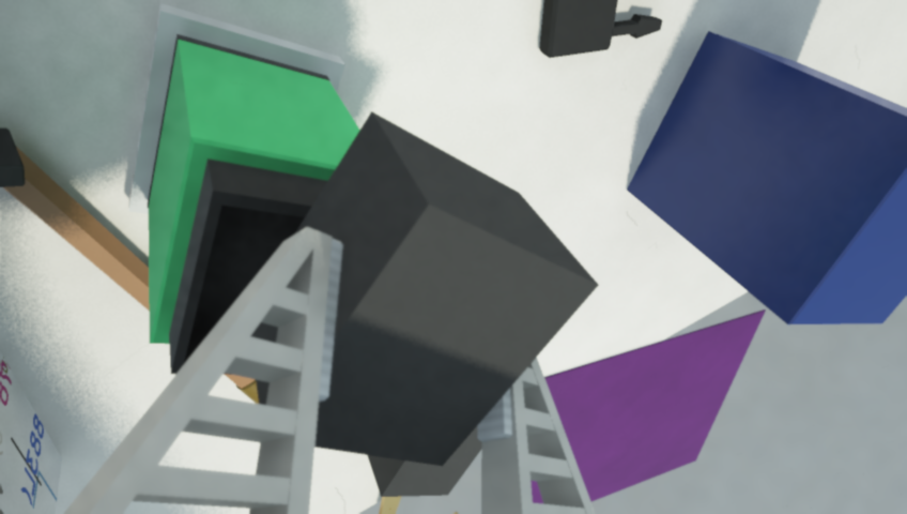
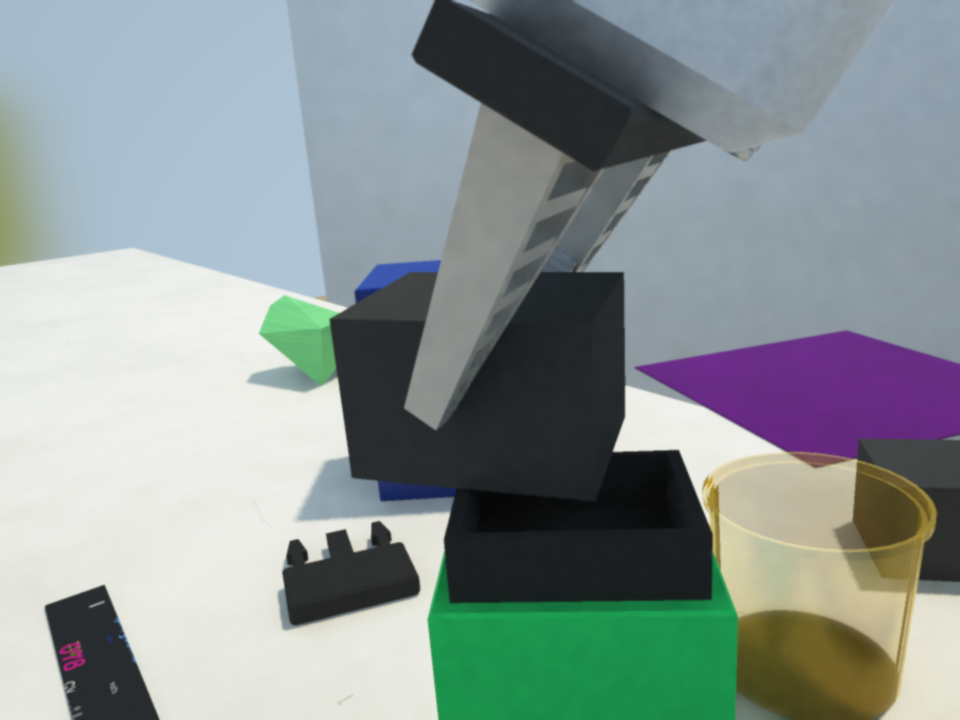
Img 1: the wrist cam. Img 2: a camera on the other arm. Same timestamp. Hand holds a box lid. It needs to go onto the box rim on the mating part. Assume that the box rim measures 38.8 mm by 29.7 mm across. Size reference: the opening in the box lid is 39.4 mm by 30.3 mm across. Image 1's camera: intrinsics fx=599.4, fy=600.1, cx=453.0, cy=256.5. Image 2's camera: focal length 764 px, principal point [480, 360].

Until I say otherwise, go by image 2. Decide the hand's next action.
Tilt the box lid's tail end 2° away from the viewer, pivoting on its leading end. Twist it 13° anticlockwise, as seen from its tail end. Move the box lid 13 mm to the right and 17 mm toward the viewer. Then push it straight on.
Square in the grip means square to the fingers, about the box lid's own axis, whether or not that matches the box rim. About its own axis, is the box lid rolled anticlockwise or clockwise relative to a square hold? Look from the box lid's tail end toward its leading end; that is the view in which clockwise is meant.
Anticlockwise
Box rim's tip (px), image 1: [278, 296]
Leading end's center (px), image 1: [386, 249]
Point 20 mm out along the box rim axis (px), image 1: [298, 375]
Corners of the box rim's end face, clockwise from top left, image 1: [212, 190], [387, 217], [326, 375], [170, 374]
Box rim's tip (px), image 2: [572, 490]
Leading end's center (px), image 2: [496, 446]
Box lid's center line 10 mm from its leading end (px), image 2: [493, 396]
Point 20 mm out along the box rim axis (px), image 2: [567, 373]
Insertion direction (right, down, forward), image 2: [0.07, 0.95, 0.29]
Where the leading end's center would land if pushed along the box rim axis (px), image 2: [497, 451]
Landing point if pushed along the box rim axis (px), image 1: [384, 246]
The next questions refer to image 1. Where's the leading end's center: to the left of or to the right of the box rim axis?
Right
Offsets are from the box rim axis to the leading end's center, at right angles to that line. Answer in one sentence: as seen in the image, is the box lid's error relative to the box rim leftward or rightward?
Its error is rightward.
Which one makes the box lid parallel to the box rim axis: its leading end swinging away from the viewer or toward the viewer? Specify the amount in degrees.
1° toward
